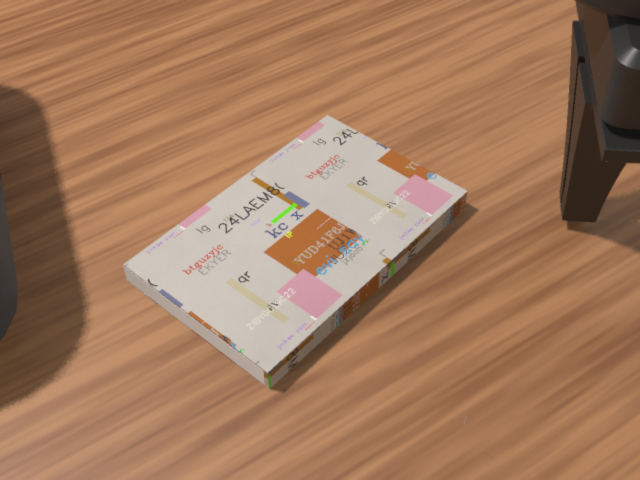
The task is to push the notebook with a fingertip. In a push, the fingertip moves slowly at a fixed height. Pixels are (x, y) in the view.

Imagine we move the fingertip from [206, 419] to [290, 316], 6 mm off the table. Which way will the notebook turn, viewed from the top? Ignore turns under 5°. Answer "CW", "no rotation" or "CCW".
CCW
